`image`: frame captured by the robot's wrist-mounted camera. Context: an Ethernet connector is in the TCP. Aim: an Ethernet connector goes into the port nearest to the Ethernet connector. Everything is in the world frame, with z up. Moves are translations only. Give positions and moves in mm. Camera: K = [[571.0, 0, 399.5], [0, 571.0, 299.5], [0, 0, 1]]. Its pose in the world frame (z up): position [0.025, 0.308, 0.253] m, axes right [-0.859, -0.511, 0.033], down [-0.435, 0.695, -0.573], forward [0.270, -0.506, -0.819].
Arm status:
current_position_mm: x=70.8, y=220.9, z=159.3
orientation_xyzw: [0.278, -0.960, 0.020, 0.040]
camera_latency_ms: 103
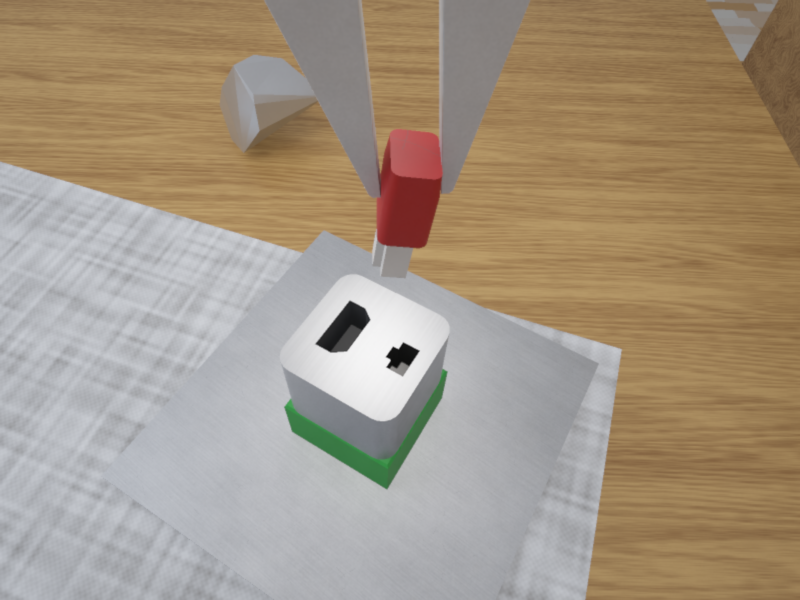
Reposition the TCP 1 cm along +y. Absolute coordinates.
x=70.8, y=230.9, z=159.3
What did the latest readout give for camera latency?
103 ms
